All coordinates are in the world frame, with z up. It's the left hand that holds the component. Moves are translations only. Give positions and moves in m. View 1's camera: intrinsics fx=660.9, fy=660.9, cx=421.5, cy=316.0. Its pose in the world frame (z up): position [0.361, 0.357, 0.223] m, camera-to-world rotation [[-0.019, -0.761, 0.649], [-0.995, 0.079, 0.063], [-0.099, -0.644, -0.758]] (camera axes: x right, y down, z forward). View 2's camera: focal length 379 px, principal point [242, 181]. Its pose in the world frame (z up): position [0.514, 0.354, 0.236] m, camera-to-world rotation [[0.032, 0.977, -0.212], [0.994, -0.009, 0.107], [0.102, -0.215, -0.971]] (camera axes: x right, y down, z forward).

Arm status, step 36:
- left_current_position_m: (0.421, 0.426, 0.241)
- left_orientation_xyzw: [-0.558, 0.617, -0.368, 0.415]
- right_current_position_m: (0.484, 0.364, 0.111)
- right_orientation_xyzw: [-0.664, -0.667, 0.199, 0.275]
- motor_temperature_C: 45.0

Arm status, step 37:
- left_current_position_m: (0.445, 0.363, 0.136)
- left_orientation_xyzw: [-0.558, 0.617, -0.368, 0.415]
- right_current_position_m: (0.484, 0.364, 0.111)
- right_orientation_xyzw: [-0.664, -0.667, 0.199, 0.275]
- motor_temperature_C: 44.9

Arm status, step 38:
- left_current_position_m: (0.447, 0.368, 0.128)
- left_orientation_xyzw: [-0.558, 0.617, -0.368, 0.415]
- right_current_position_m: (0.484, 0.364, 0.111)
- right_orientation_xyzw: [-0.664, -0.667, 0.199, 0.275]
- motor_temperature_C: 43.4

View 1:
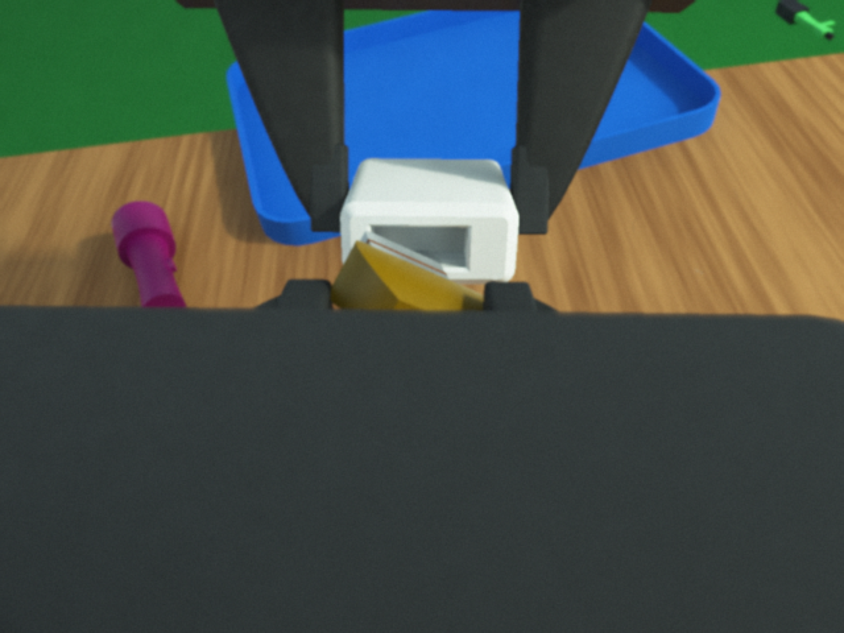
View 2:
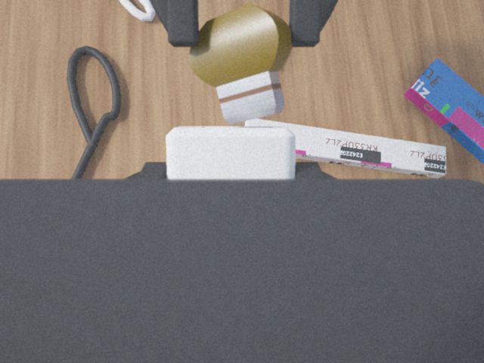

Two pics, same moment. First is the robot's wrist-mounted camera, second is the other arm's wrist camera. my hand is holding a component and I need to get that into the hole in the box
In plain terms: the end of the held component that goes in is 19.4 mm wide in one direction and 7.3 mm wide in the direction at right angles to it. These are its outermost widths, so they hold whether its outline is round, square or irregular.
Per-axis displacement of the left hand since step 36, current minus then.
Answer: (0.026, -0.058, -0.113)
